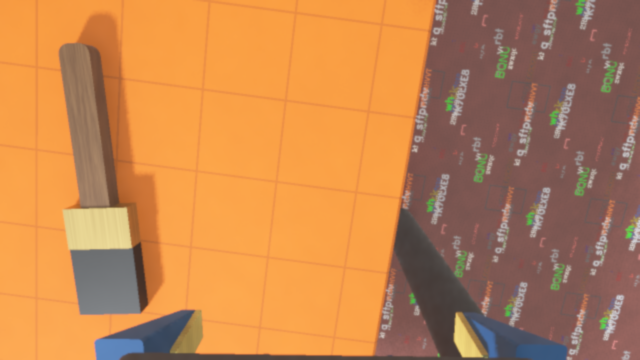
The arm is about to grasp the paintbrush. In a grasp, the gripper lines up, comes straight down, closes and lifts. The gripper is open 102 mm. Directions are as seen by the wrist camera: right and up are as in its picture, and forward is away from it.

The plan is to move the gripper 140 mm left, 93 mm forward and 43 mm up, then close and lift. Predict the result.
It's held firmly, and lifts cleanly.

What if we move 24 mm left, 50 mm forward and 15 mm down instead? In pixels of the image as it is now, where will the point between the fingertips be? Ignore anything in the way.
(280, 319)

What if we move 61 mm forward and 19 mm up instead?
(325, 251)

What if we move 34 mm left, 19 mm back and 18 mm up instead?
(235, 293)

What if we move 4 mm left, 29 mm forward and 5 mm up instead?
(318, 294)
